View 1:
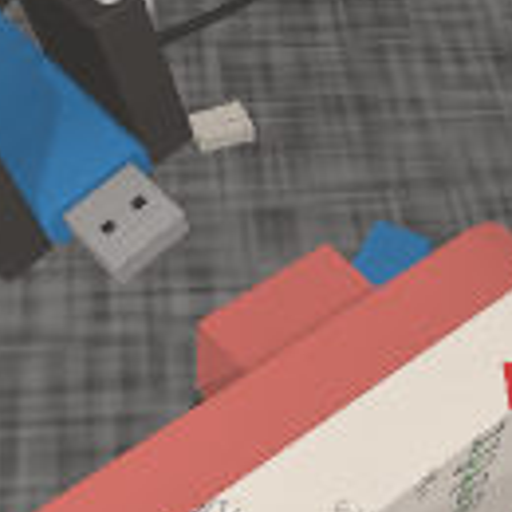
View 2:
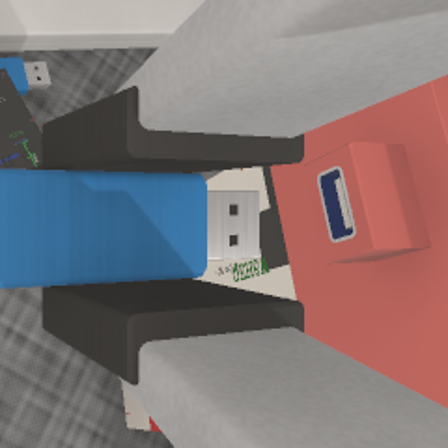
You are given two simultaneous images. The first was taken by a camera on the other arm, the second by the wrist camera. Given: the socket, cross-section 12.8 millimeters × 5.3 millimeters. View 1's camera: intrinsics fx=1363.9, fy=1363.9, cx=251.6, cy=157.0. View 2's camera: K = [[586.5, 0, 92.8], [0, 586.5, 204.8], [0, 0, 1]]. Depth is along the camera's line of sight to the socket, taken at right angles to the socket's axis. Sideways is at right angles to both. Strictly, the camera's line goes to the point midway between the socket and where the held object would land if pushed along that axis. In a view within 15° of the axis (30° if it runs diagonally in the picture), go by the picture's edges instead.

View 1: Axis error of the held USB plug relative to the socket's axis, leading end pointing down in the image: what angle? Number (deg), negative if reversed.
0
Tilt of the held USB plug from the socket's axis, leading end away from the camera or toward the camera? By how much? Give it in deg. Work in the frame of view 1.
0°
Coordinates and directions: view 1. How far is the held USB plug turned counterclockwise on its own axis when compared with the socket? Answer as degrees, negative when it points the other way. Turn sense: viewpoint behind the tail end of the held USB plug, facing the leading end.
-16
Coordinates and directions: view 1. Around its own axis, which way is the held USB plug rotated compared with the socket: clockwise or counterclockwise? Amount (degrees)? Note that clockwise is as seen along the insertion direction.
Clockwise, 16°
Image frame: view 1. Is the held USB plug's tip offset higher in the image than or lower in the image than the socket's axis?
Lower
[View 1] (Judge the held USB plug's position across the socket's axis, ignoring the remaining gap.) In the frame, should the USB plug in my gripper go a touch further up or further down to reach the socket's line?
up
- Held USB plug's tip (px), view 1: (153, 249)
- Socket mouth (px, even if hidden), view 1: (259, 313)
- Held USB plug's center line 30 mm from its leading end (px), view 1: (28, 124)
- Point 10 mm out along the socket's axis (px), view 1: (210, 264)
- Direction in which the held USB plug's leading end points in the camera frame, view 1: [0.64, 0.57, -0.52]
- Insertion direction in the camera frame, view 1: [0.64, 0.57, -0.52]
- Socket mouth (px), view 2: (336, 204)
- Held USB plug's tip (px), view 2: (252, 224)
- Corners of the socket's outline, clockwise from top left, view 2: (319, 177), (338, 168), (354, 233), (333, 240)
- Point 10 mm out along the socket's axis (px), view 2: (294, 204)
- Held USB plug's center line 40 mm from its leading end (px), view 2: (40, 227)
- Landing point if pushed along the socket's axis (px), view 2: (330, 223)
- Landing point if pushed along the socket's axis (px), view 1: (240, 336)
